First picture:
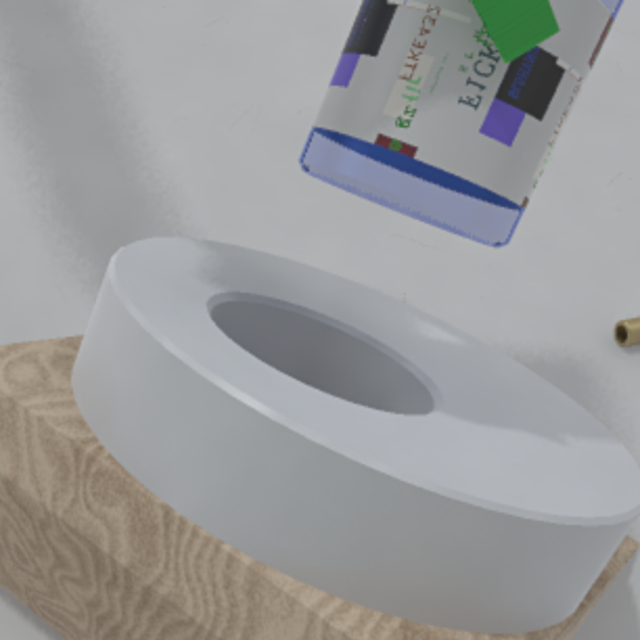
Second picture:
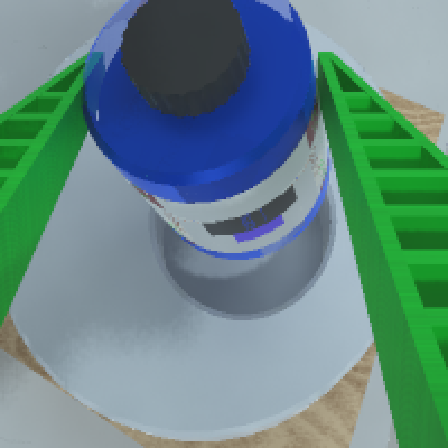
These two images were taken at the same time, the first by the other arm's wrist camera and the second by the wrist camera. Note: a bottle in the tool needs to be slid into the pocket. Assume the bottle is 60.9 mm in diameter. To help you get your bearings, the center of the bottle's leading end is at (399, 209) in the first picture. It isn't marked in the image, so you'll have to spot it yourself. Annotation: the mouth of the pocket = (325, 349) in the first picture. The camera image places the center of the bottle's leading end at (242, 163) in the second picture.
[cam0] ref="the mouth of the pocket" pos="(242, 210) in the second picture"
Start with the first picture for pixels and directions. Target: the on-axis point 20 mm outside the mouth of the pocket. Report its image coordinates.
(355, 286)
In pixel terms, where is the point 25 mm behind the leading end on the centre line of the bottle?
(439, 117)
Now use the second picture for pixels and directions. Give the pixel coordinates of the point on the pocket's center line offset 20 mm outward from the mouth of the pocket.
(242, 193)
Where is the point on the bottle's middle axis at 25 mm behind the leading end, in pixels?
(228, 135)
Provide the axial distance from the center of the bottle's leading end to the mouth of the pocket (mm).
43.8
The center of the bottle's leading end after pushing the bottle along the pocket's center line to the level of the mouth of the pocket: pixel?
(242, 205)
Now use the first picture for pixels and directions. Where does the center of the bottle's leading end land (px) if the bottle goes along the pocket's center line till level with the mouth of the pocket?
(331, 352)
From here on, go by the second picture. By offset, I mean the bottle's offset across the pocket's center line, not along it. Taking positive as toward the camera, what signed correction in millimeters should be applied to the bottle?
+2.0 mm
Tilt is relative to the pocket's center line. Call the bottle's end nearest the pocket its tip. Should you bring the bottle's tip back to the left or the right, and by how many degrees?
The left, 10°
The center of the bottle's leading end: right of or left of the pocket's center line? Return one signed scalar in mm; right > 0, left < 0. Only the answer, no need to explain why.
0.0
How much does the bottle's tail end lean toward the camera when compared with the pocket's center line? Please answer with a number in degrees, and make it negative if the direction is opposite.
1
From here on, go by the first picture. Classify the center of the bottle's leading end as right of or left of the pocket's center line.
right
